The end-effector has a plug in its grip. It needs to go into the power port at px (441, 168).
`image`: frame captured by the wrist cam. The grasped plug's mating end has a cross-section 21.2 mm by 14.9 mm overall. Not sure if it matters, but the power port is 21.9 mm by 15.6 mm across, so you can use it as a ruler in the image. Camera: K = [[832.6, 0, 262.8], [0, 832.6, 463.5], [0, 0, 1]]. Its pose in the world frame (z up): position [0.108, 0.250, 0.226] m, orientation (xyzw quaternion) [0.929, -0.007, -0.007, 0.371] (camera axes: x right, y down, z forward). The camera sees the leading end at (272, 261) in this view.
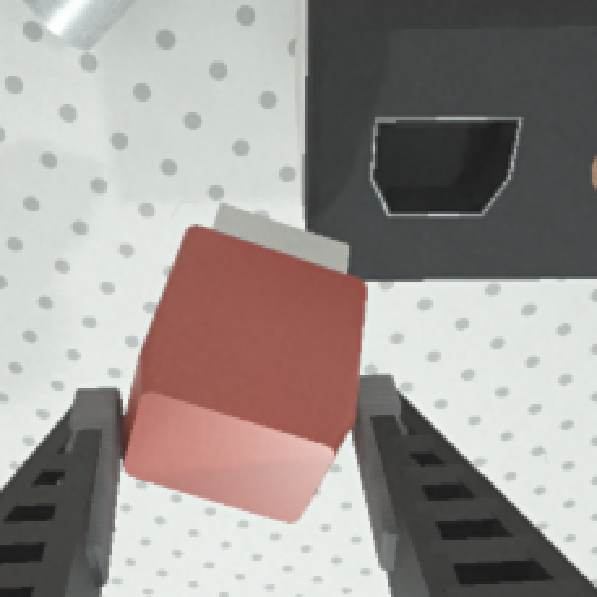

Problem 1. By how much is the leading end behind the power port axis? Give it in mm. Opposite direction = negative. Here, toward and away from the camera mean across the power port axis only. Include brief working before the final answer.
Leading end at (272, 261), power port at (441, 168)
Gap along the axis ≈ 9.5 mm
Pushed straight in, it lands at (272, 232)
Its miss has a component of 29.0 px away from the viewer
Scale that way ≈ 5.64 px/mm
Offset = 29.0 / 5.64 = 5.1 mm
Final answer: 5.1

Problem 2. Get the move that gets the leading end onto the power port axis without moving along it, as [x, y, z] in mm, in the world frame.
[27.3, 10.8, 0.0]

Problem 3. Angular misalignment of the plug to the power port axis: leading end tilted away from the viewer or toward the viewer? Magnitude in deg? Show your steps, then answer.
Leading end at (272, 261)
30 mm back along its center line: (243, 385)
If it were straight, that would be at (272, 374)
The difference has a component of 7.3 px away from the viewer
At about 5.91 px/mm, that's 7.3 / 5.91 = 1.2 mm
Its tail end leans asin(1.2 / 30) = 2° that way, so its leading end points toward the viewer
Final answer: Toward, 2 deg

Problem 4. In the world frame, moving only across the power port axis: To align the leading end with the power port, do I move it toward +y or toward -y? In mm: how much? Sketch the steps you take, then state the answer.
Move to the right ≈ 28.9 mm, along [0.98, 0.20, 0.00]
Move away from the viewer ≈ -5.1 mm, along [0.20, -0.98, 0.00]
y: 28.9 × 0.2 + -5.1 × -0.98 = 10.8 mm
Final answer: +y, 10.8 mm

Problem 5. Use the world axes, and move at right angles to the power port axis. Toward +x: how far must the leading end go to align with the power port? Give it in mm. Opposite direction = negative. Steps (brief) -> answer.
Move to the right ≈ 28.9 mm, along [0.98, 0.20, 0.00]
Move away from the viewer ≈ -5.1 mm, along [0.20, -0.98, 0.00]
x: 28.9 × 0.98 + -5.1 × 0.2 = 27.3 mm
Final answer: 27.3

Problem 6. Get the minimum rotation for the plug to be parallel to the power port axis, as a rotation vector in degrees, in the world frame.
[-4, 8, 0]

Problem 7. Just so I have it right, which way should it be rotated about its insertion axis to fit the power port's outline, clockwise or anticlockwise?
Anticlockwise

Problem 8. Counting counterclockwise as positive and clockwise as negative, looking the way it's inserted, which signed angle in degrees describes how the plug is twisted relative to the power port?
-17°

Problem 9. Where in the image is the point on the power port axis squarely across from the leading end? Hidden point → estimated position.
(451, 195)

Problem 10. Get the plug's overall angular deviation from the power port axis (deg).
9 deg
